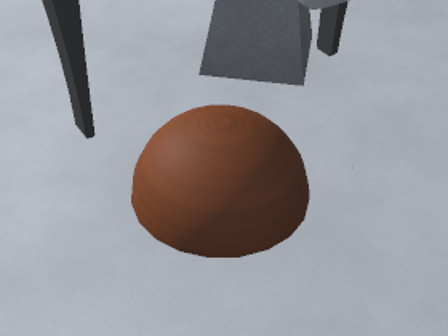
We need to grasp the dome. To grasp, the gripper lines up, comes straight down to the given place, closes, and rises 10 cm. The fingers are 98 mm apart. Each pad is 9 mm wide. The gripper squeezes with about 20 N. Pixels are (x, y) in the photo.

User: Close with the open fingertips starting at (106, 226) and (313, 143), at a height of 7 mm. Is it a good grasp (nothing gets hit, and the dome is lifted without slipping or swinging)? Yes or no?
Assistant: Yes
